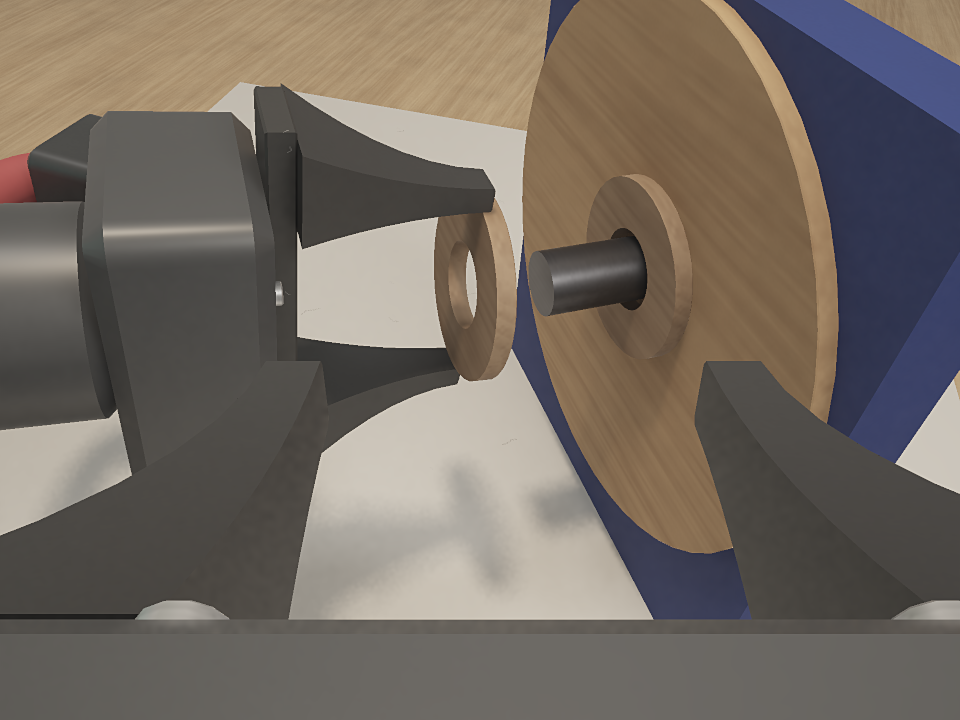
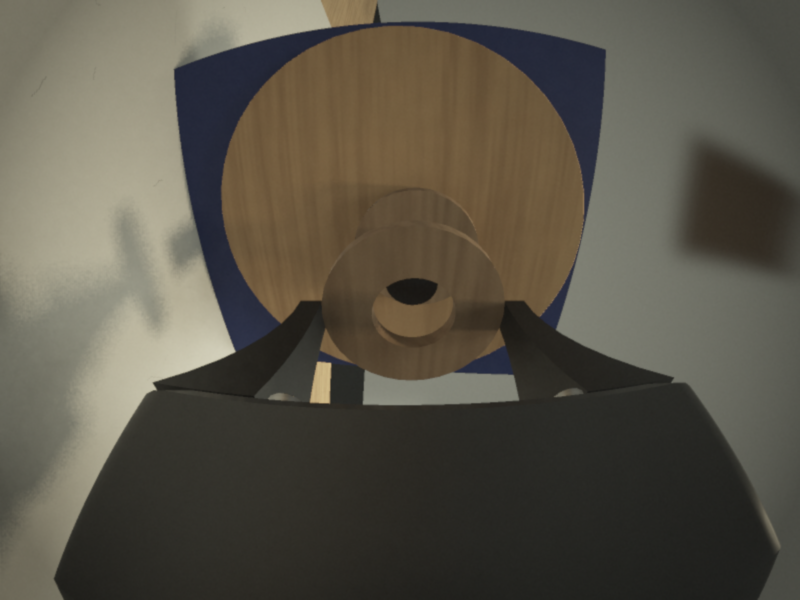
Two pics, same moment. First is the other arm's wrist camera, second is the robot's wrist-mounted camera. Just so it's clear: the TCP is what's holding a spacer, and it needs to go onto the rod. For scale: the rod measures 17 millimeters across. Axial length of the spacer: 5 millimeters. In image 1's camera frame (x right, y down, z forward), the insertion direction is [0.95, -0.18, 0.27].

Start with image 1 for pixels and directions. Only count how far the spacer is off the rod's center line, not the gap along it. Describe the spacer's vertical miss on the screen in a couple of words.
Too far up
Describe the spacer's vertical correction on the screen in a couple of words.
Move it down
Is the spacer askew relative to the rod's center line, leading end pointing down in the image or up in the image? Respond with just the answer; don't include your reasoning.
Down
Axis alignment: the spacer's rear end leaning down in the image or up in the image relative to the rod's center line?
Up
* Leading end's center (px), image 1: [480, 283]
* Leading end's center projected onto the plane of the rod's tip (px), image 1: [538, 273]
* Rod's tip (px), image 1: [540, 283]
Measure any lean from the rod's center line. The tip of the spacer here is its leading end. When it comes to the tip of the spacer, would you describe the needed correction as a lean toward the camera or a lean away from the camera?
Toward
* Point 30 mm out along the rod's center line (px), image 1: [428, 302]
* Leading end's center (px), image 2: [413, 305]
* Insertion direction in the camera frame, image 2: [0.10, -0.54, 0.84]
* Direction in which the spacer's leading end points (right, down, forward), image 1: [0.94, -0.10, 0.33]
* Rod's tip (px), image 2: [411, 283]
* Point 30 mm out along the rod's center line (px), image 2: [401, 343]
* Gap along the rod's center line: 0.0159 m
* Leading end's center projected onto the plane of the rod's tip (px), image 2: [416, 277]
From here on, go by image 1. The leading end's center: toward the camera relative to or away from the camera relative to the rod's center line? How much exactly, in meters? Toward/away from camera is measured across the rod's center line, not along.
Away, 0.0005 m
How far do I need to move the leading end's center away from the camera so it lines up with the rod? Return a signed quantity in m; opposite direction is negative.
-0.0005
